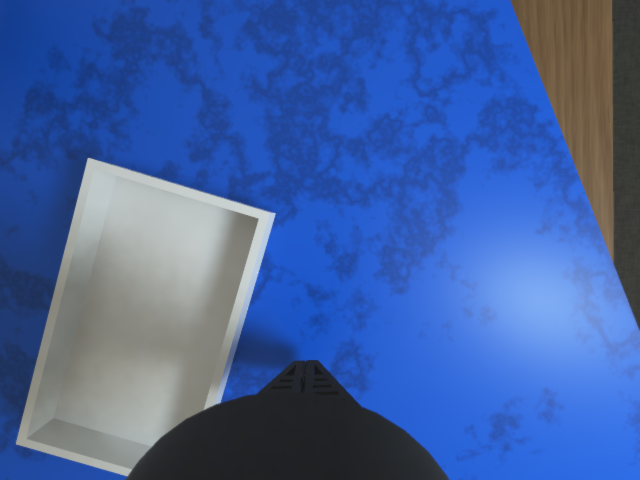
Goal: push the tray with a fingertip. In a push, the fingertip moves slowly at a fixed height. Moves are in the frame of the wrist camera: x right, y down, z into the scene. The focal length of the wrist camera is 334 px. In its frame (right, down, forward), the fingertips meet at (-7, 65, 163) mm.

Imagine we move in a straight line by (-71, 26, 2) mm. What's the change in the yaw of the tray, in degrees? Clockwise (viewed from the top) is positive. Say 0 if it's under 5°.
22

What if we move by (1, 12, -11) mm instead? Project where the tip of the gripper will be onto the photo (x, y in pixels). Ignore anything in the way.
(308, 408)
